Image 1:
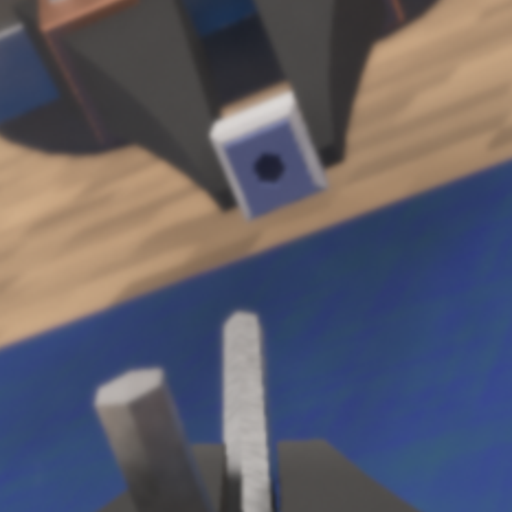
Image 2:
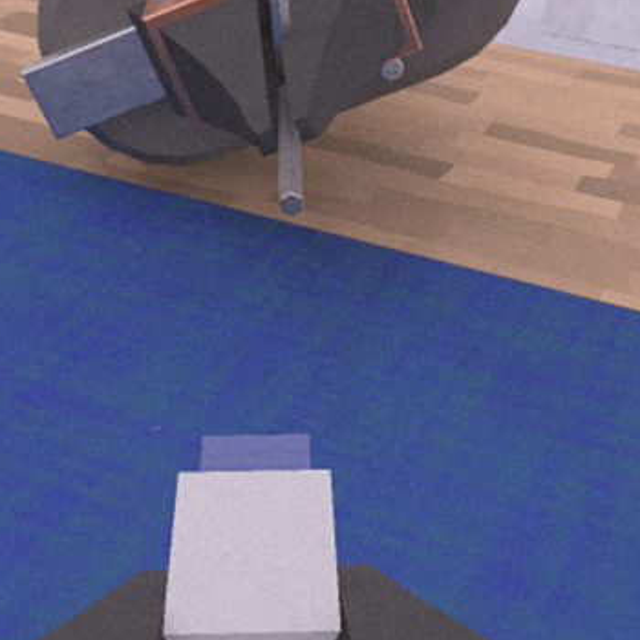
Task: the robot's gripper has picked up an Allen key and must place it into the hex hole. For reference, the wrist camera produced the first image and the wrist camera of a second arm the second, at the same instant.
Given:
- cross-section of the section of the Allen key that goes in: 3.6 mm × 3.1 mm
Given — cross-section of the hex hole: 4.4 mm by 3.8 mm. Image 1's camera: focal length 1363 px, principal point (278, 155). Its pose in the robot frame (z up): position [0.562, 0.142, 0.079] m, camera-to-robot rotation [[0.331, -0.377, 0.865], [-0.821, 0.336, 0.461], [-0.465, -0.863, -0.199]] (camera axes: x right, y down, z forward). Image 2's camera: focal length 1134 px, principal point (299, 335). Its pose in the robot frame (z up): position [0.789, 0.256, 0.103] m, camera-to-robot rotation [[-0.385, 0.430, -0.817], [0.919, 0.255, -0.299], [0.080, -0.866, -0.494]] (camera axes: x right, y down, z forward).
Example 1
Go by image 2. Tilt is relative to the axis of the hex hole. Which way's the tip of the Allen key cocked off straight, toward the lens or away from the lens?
Toward
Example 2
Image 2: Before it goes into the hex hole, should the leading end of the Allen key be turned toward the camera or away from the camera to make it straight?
away
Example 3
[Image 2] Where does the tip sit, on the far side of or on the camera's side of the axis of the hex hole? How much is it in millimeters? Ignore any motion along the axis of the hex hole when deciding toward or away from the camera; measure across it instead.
4.2 mm to the far side
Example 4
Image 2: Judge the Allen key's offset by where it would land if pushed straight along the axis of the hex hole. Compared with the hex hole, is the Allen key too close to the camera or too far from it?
Too far
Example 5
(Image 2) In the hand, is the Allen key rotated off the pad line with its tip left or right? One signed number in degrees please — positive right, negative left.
1
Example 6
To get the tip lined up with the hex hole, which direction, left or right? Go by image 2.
left
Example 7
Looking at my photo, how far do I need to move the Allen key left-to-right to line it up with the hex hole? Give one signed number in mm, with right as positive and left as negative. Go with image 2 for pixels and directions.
-3.9 mm
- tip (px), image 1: (243, 328)
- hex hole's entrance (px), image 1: (269, 169)
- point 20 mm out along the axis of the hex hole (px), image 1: (268, 194)
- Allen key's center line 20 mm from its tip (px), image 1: (247, 426)
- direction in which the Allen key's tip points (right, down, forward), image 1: [-0.04, -0.24, 0.97]
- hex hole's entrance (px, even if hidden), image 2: (257, 478)
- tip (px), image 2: (291, 204)
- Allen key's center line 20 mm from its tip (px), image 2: (289, 155)
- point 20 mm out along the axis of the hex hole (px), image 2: (259, 347)
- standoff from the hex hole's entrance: 59.2 mm
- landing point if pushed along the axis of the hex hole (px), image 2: (301, 513)
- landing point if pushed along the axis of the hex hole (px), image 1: (255, 210)
